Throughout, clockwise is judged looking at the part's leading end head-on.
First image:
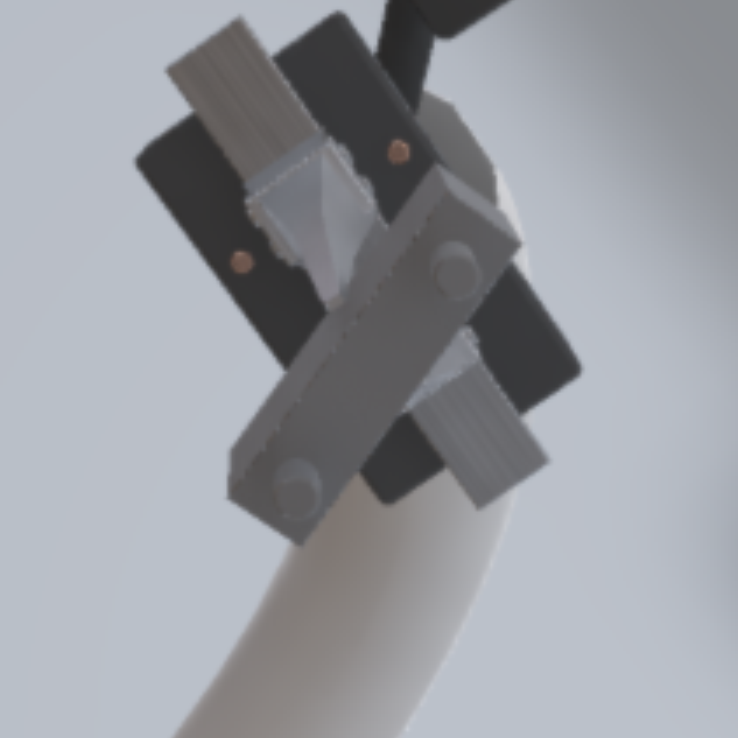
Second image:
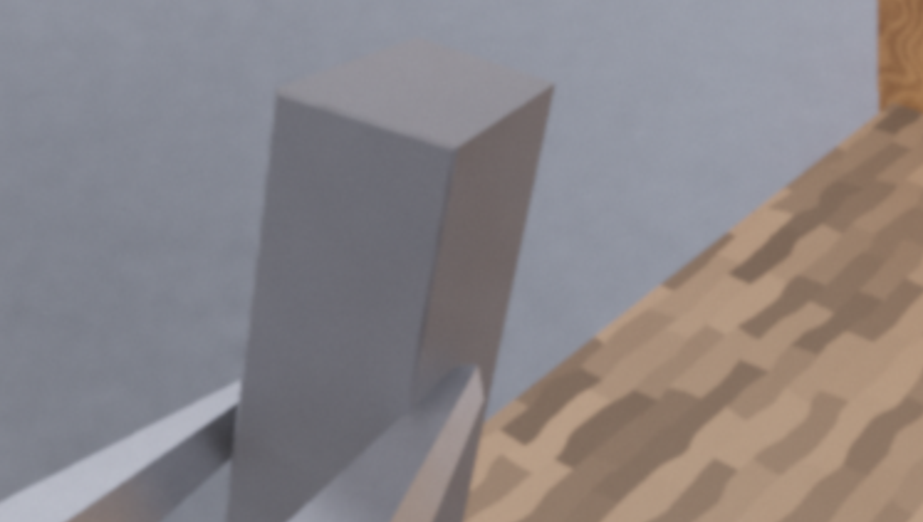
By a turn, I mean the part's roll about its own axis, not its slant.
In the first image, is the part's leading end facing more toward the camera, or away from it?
toward
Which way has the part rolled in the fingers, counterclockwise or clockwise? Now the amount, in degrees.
counterclockwise, 19°
